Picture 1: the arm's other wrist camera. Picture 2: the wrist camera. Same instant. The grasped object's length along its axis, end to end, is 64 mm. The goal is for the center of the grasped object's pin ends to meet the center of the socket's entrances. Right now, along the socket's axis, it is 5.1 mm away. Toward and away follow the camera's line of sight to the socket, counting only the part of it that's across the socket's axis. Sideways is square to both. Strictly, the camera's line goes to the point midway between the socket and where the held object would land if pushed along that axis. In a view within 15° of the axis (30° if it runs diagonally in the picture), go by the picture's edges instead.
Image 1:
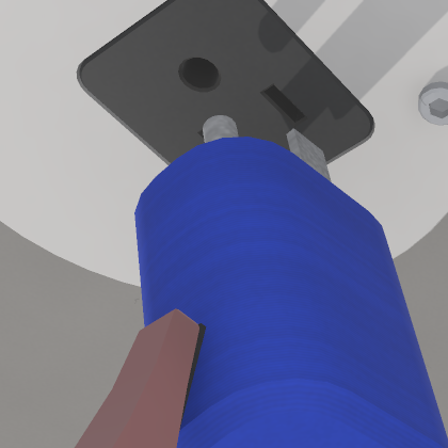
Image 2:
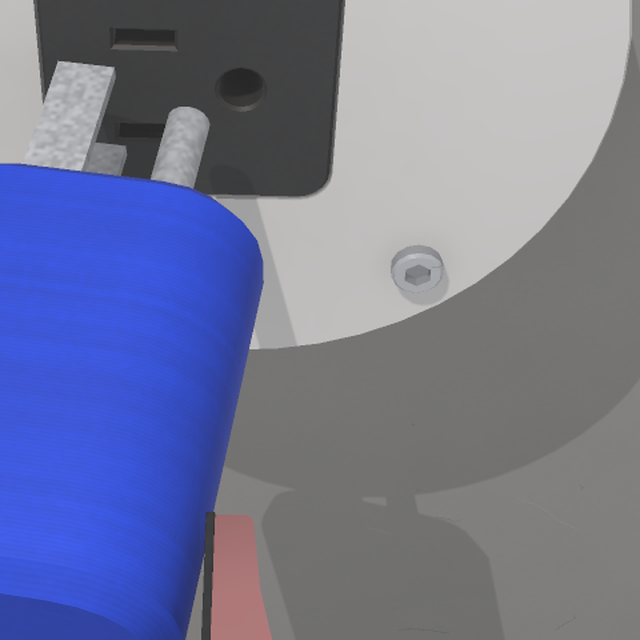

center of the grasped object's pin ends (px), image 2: (138, 112)
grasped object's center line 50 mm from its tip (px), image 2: (22, 499)
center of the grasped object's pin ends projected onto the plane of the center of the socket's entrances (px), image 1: (254, 127)
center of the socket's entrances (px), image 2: (190, 88)
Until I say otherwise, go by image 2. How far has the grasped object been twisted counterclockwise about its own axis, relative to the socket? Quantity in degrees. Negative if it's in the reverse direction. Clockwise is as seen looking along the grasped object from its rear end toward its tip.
1.7
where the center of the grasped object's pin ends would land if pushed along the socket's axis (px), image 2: (141, 86)
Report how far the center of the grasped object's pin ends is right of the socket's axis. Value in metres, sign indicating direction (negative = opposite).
-0.0056
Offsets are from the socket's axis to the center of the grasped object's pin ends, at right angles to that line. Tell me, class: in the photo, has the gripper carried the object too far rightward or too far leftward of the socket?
It has carried it too far leftward.
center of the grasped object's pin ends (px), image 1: (248, 148)
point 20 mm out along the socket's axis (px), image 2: (183, 195)
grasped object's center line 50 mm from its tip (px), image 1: (300, 402)
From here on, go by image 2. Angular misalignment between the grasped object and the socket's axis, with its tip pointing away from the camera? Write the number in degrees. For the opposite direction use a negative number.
-13.4
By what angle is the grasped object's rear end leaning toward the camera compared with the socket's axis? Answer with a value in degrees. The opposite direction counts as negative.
-13.4
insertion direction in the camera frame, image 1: [0.00, -0.70, 0.72]
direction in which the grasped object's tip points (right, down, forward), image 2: [0.17, -0.82, 0.54]
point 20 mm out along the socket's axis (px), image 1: (203, 188)
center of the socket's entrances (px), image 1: (228, 102)
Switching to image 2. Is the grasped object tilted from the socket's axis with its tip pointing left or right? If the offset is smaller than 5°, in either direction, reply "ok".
right
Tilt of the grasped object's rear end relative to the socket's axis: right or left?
left
